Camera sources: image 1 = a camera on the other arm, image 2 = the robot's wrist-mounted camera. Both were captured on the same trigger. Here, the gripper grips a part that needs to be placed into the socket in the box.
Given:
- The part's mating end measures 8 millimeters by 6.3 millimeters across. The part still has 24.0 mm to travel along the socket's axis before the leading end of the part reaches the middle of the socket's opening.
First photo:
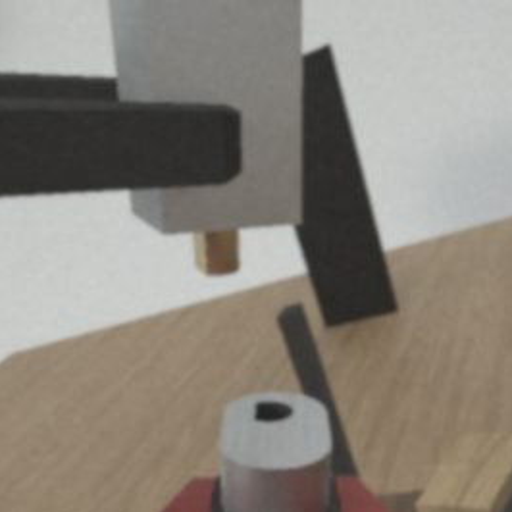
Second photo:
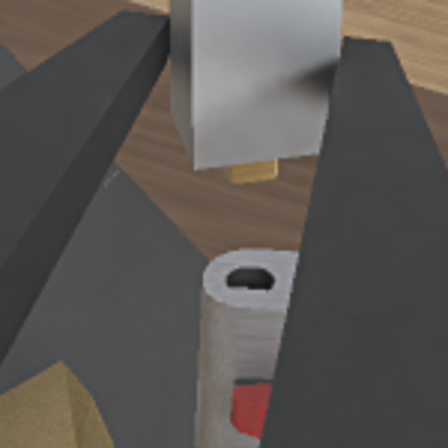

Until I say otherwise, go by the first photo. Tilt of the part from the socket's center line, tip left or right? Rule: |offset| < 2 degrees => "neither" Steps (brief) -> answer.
Tip at [214, 270]
30 mm back along its center line: [201, 36]
If it were straight, that would be at [203, 36]
The difference has a component of 2.0 px left
At about 7.59 px/mm, that's 2.0 / 7.59 = 0.3 mm
Its back end leans asin(0.3 / 30) = 1° that way, so its tip points right
Answer: neither

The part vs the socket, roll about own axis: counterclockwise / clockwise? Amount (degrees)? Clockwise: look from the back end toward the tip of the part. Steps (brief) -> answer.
Across its tip, its midline runs from [196, 272] to [232, 268]
Matched to the socket, that would run from [195, 271] to [233, 270]
So it's rolled about 21° counterclockwise
Answer: 21 degrees counterclockwise

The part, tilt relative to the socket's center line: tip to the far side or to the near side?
Near side
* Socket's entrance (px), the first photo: [269, 411]
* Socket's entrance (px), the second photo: [250, 280]
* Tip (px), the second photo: [251, 175]
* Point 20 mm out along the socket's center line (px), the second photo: [256, 173]
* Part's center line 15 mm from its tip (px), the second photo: [252, 86]
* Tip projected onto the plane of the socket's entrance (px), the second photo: [243, 309]
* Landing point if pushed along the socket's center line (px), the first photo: [221, 411]

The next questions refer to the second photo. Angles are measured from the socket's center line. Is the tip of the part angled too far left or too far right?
Too far right

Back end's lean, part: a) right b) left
b
